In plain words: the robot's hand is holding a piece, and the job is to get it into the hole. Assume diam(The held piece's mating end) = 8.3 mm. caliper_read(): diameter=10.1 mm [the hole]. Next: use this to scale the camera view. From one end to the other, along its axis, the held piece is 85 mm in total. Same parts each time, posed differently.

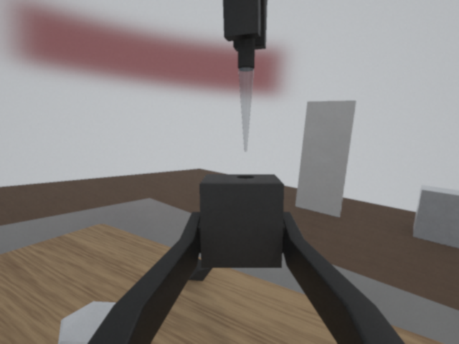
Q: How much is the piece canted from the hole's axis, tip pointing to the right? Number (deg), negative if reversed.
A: 0
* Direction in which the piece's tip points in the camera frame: [0.00, 0.99, 0.14]
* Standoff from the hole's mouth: 1.43 cm

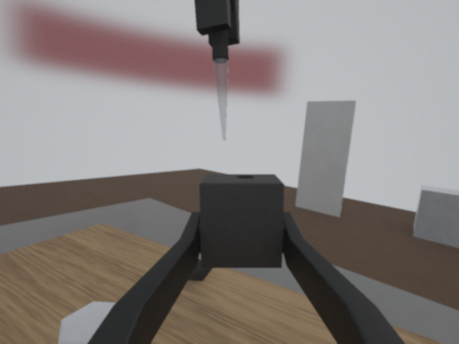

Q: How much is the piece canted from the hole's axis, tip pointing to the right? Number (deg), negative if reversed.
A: 2
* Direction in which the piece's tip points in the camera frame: [0.04, 1.00, 0.03]
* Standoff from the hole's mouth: 2.06 cm
